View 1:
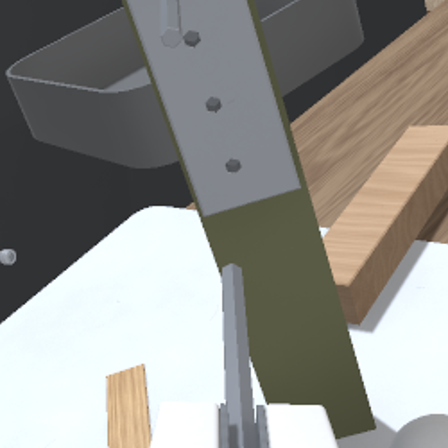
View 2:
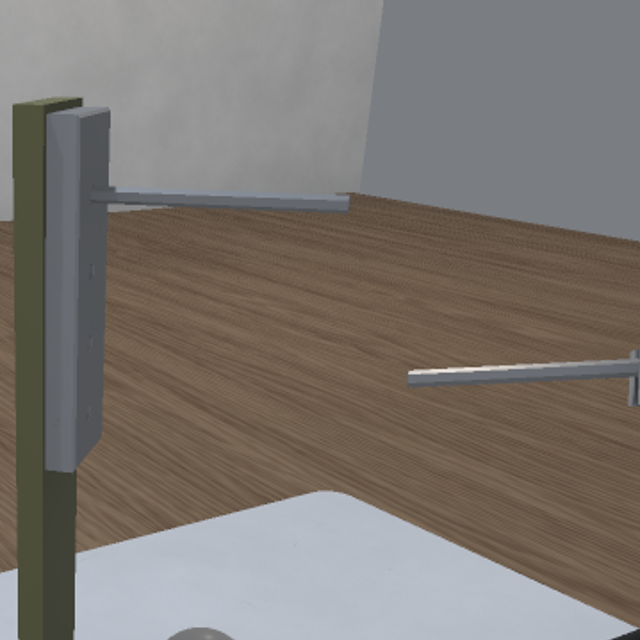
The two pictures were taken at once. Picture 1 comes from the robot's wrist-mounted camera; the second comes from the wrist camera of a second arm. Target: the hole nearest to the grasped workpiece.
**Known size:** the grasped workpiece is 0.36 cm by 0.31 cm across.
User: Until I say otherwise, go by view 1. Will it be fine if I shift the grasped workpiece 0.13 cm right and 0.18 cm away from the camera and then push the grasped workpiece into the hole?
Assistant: Not yet. That move goes the wrong way. Swing the grasped workpiece's tail end 8° away from the camera, pivoting on its tip. Roll it 19° counterclockwise, as seen from its tail end. Shift the grasped workpiece 0.13 cm right and 0.18 cm toward the camera. Then slide it straight in.
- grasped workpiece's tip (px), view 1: (231, 272)
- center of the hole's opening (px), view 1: (213, 105)
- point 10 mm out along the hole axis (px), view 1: (215, 120)
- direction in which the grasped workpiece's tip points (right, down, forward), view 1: [0.03, -0.32, 0.95]
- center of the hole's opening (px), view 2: (89, 344)
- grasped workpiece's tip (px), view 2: (407, 379)
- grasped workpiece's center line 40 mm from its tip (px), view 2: (620, 368)
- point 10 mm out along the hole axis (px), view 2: (131, 347)
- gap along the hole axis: 7.08 cm
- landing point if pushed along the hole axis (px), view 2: (87, 352)
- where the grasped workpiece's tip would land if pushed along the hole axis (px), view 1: (208, 112)
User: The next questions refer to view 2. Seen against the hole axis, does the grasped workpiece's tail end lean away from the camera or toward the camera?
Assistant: toward
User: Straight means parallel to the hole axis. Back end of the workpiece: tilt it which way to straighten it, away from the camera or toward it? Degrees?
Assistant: Away from the camera, 3°
